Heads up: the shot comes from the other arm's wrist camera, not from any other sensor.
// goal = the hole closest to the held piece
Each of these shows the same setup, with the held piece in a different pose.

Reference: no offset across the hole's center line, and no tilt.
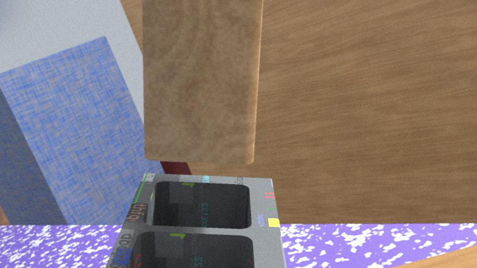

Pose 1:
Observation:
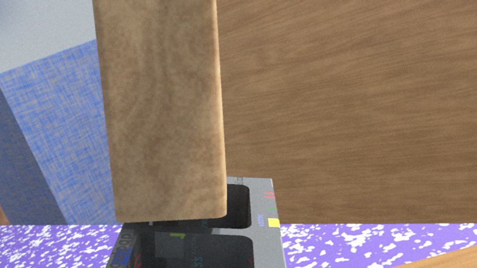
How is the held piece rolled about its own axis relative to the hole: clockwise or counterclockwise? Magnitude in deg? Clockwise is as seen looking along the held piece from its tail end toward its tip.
0°
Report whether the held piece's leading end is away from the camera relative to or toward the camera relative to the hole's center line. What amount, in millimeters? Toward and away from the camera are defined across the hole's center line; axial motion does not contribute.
toward, 5.8 mm
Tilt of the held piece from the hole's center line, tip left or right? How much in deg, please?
right, 5°
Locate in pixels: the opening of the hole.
(199, 203)
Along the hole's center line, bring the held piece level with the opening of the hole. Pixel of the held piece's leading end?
(175, 213)

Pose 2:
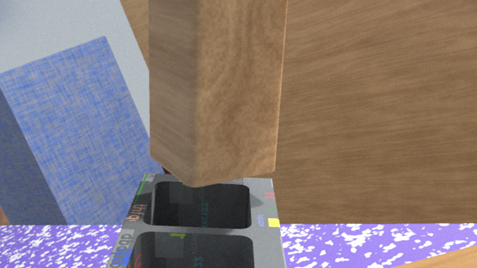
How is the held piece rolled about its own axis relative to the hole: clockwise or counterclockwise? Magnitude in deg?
counterclockwise, 32°
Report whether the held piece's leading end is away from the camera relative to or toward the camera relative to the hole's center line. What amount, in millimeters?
away, 4.5 mm
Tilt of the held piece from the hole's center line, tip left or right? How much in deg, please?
0°
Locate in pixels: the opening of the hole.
(199, 203)
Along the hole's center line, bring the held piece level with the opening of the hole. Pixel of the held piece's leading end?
(209, 195)

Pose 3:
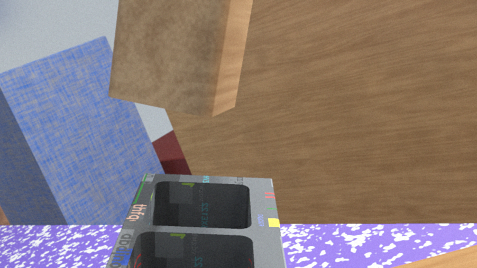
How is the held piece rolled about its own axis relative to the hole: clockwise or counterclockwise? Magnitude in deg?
clockwise, 15°
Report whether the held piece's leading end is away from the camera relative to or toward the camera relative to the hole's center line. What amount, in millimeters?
away, 1.4 mm
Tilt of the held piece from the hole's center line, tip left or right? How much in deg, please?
left, 8°
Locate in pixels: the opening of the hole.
(199, 203)
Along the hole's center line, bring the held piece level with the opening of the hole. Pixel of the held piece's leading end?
(174, 200)

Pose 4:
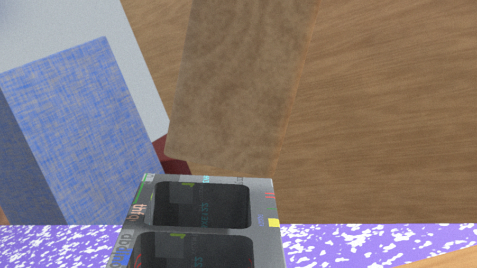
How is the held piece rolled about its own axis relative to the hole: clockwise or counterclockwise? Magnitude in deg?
0°
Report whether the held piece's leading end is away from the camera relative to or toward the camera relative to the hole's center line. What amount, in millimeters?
toward, 3.9 mm
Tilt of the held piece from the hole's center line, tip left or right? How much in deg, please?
left, 10°
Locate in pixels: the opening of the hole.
(199, 203)
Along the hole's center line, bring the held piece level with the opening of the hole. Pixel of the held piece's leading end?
(217, 210)

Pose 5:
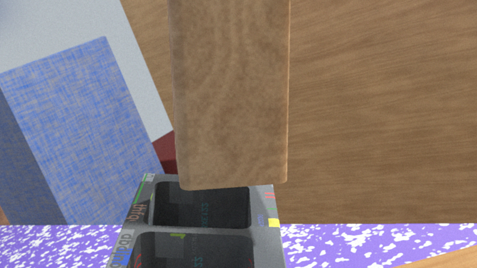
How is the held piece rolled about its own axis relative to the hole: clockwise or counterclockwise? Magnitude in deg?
counterclockwise, 9°
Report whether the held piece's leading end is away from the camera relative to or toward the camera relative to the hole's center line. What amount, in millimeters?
toward, 0.6 mm
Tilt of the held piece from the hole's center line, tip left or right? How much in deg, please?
right, 3°
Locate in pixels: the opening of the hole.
(199, 203)
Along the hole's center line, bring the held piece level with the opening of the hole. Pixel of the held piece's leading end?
(226, 204)
